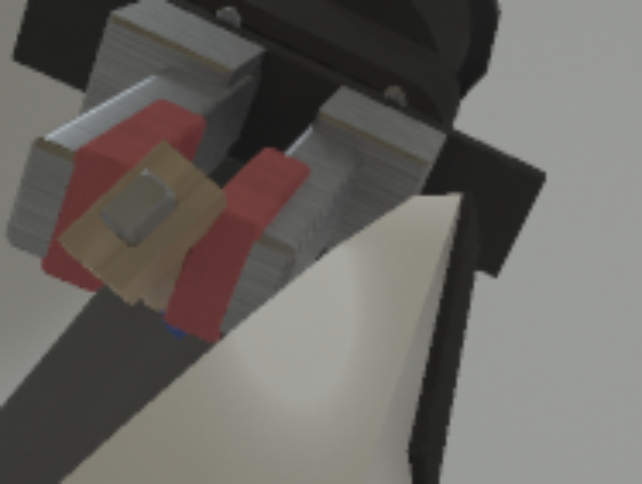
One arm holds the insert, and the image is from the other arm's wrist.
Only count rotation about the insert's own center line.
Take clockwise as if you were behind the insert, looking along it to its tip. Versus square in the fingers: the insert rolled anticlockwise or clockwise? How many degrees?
anticlockwise, 18 degrees
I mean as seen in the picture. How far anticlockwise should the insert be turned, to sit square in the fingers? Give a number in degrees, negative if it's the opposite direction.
18
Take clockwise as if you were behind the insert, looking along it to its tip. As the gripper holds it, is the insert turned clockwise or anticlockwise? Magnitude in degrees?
anticlockwise, 18 degrees
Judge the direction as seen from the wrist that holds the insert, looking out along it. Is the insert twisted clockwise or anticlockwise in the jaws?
anticlockwise
